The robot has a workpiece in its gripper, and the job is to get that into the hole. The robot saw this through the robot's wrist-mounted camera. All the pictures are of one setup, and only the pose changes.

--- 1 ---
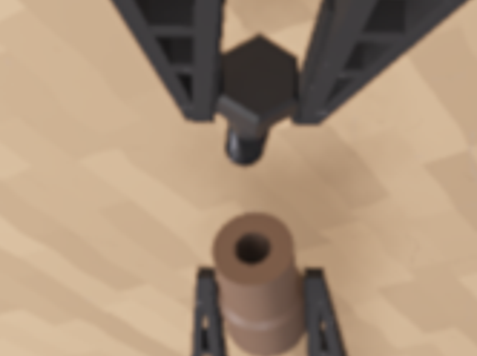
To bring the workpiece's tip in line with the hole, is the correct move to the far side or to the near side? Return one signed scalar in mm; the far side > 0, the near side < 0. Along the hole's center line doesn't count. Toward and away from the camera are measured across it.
7.6
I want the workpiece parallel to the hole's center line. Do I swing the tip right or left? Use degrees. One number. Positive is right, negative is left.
6
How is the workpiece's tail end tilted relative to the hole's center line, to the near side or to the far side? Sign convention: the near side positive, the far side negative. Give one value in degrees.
18
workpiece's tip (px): (244,147)
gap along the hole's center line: 52.5 mm

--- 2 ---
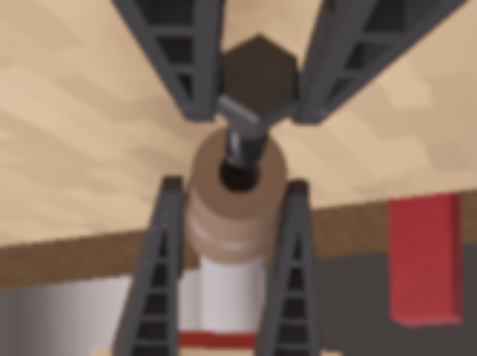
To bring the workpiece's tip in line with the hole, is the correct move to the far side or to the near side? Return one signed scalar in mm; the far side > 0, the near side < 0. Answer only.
0.0
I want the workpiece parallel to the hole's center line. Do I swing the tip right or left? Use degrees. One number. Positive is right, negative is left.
0
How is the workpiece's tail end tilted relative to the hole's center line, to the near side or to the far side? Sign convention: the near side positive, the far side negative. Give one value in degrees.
0
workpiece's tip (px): (244,147)
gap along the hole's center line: 16.9 mm

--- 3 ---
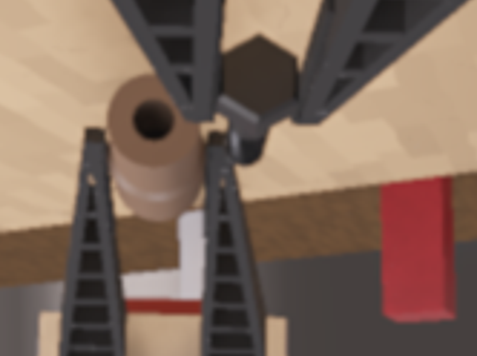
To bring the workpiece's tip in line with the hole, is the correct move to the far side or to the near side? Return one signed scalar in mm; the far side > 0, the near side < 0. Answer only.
12.0
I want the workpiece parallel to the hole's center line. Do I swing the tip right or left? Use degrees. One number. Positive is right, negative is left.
0
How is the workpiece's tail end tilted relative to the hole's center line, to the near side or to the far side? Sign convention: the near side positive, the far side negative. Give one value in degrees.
0
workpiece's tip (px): (244,147)
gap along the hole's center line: 22.6 mm

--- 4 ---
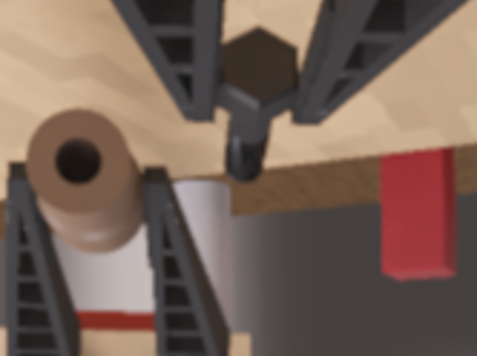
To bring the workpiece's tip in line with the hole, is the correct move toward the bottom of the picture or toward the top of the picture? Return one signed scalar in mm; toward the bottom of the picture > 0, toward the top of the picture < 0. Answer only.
-1.2
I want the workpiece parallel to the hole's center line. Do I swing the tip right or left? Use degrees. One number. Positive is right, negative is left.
1
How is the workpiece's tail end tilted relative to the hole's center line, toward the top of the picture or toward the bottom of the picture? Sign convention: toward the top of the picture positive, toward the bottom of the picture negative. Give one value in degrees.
11
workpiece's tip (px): (243,165)
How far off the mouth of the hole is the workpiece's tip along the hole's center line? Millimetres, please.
Can't tell exactly from nearly end-on: about 0 to 12 mm. A side view would help.

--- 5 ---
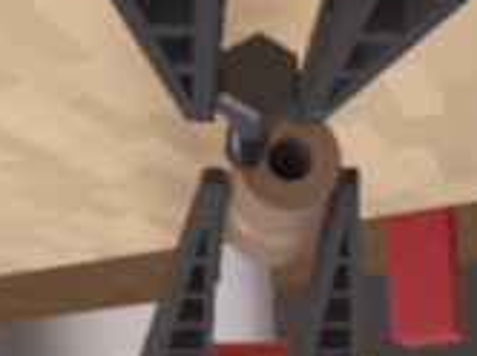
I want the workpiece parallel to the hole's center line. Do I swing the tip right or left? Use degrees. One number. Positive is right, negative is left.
0
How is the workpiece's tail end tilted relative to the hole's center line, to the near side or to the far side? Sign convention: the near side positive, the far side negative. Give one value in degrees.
0
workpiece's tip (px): (244,151)
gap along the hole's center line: 3.0 mm

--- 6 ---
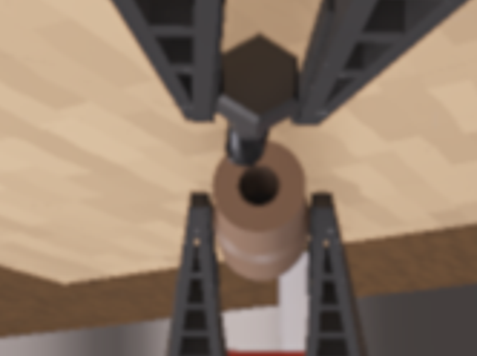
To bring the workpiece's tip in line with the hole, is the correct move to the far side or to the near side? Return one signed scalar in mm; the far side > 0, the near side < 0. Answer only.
-0.3
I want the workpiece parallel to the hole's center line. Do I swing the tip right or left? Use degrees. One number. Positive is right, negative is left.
5
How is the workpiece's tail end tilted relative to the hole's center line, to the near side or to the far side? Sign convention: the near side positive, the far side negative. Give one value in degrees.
3
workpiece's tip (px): (244,147)
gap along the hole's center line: 23.6 mm
